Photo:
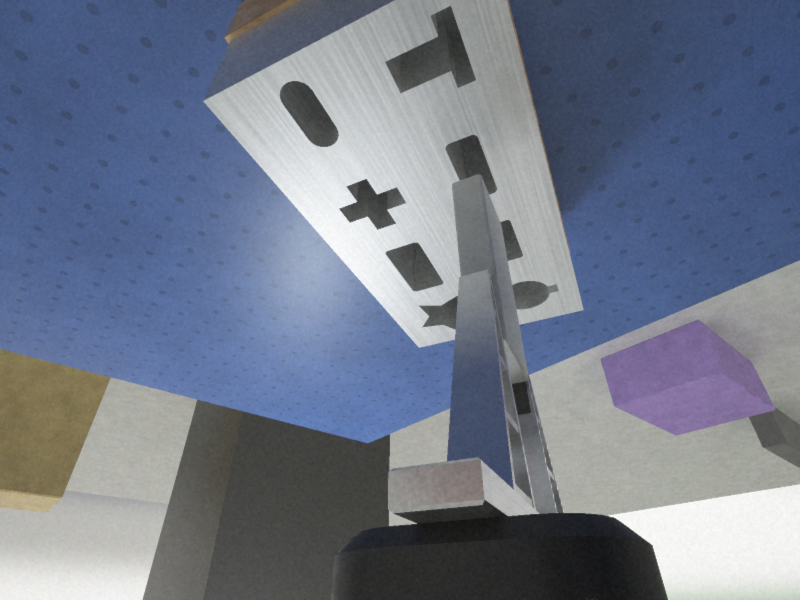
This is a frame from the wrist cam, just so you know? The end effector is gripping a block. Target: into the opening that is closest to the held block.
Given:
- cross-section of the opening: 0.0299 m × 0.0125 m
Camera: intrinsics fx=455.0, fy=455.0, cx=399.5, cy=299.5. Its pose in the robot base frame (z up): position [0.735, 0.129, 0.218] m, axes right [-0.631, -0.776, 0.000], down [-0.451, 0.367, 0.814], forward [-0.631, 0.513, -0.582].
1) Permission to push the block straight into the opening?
Yes. It's lined up and straight, so slide it straight in.
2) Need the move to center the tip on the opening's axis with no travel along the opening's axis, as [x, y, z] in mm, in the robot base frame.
[0.0, 0.0, 0.0]
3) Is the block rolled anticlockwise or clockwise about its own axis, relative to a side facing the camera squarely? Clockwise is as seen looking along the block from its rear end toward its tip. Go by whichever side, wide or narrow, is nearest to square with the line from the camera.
Anticlockwise
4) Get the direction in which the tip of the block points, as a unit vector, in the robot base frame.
[0.00, 0.00, -1.00]
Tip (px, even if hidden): (477, 205)
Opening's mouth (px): (472, 169)
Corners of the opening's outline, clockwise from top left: (443, 145), (476, 133), (498, 191), (469, 201)
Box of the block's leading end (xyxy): [452, 174, 499, 232]
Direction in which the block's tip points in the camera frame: [0.00, -0.81, 0.58]
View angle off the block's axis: 43.6°
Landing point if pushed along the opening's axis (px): (472, 169)
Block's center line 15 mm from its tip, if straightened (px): (481, 235)
